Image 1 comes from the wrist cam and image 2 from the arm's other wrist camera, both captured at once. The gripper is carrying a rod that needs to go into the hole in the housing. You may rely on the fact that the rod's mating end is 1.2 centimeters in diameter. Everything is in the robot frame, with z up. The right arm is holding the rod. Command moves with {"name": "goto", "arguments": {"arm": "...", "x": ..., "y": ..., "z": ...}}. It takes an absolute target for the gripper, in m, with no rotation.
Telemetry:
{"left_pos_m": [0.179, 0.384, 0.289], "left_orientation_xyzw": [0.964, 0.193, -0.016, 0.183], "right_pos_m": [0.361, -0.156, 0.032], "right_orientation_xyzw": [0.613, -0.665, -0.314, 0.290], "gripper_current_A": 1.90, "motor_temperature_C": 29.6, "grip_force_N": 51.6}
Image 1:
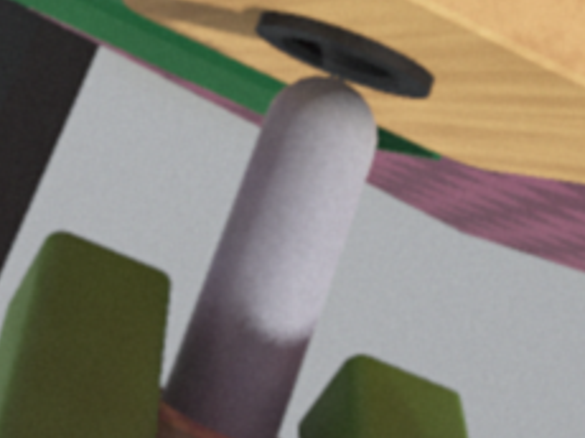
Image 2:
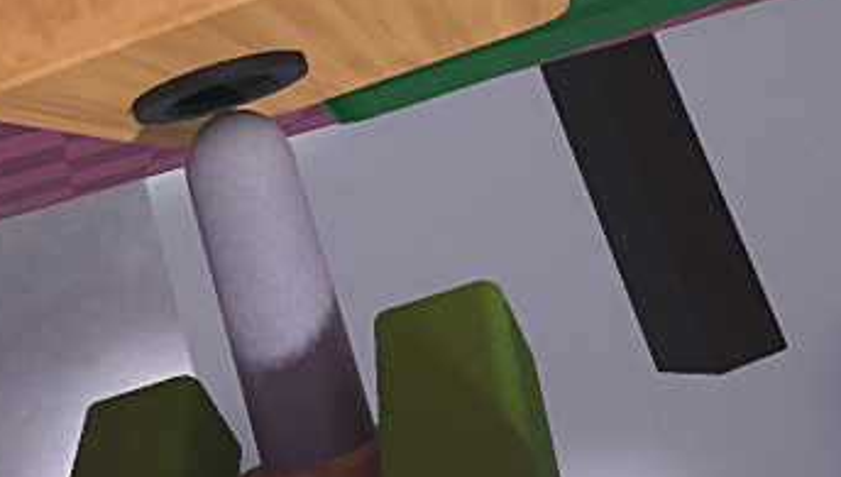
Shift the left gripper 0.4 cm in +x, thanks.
{"name": "goto", "arguments": {"arm": "left", "x": 0.183, "y": 0.384, "z": 0.289}}

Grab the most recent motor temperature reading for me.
29.6 C
